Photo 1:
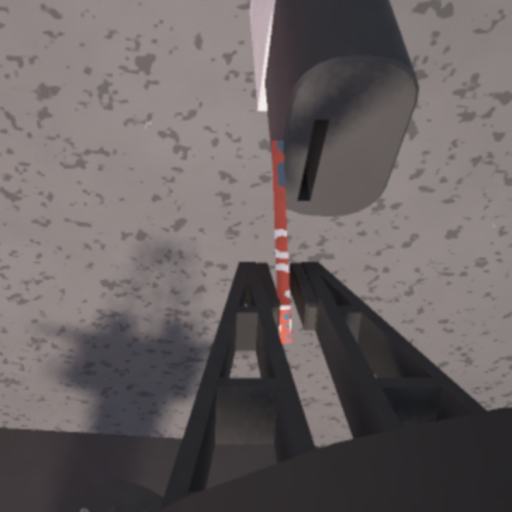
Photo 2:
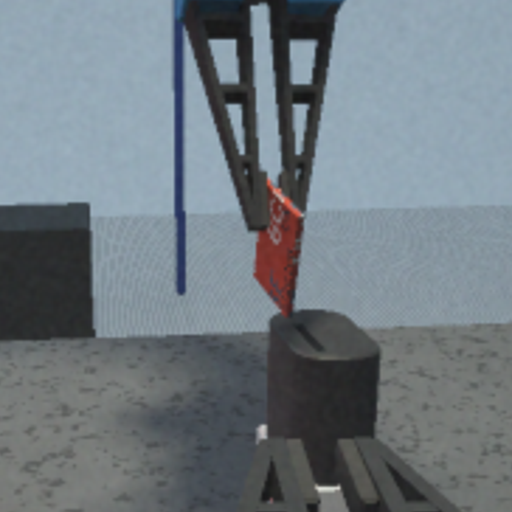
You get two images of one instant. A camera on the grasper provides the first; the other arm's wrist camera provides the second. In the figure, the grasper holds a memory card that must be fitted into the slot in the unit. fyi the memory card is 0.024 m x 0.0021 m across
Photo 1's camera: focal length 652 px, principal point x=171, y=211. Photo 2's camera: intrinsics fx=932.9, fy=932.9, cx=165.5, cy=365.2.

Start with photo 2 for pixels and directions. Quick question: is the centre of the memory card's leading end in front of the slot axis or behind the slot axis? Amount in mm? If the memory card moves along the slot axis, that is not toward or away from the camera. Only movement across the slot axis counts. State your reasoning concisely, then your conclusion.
Photo 2: leading end at x=272, y=296, slot at x=308, y=337
Photo 1: leading end at x=279, y=170, slot at x=312, y=163
Let g be the gap along the axis, d the offset away from photo 2's camera, and s the offset to the right in photo 2
s ≈ -10.9 mm
In photo 2 it looks 11.5 mm out along the axis: 0.95 g + 0.31 d + 0.01 s = 11.5
In photo 1 it looks 0.5 mm out along the axis: 0.71 g - 0.6 d + 0.37 s = 0.5
Solving: g = 10.6 mm, d = 5.0 mm
Answer: Behind, 5.0 mm
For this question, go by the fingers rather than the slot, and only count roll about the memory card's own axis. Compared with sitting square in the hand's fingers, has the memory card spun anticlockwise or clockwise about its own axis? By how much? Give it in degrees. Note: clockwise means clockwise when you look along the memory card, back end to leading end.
Anticlockwise, 10 degrees
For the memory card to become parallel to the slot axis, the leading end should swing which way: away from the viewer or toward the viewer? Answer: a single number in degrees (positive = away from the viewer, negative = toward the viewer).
-16
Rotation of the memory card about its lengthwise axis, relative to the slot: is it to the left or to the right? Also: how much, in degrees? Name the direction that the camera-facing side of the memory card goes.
Right, 10 degrees
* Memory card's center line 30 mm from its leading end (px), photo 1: x=284, y=316
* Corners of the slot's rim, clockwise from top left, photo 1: x=314, y=119, x=329, y=119, x=310, y=201, x=297, y=201
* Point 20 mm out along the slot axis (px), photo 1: x=323, y=233
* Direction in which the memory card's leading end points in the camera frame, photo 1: [0.03, -0.91, 0.42]
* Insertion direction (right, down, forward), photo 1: [0.03, -0.75, 0.66]
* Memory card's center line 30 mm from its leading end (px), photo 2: x=282, y=203
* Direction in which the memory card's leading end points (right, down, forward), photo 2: [-0.02, 0.81, 0.59]
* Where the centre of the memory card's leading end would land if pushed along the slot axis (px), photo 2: x=271, y=330
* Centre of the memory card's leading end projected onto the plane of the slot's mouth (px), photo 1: x=275, y=135
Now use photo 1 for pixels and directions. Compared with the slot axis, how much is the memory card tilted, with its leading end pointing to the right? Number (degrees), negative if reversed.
4
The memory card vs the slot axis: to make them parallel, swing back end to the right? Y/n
Yes
